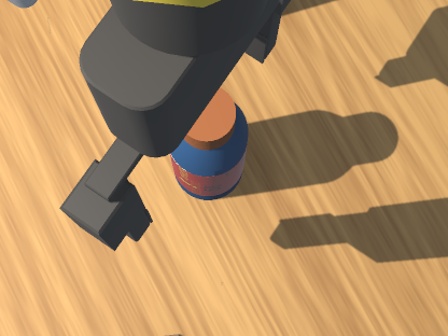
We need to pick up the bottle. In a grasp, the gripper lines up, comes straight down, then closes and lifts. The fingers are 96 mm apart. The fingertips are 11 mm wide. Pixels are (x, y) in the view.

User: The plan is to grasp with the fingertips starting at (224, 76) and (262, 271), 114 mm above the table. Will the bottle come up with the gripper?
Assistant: No
